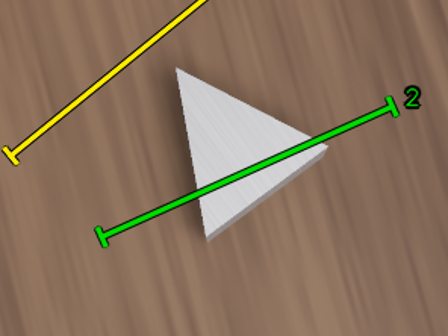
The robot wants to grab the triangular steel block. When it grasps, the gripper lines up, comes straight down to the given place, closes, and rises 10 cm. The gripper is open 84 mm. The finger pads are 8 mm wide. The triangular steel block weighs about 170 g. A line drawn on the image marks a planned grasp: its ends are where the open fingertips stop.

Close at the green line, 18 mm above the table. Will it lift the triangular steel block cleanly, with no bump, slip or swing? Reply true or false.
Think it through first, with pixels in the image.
Open fingertips: (101, 236) and (392, 106)
Way in: clear.
The fingers overlap it by 10 mm from their tips.
Width at the pads: 36 mm
Once gripped, the pads press on it about 10° from head-on.
Weight: about 170 g
Center of mass: (236, 155), 7 mm horizontally from the middle of where it's gripped
The pads can hold that.
Answer: true
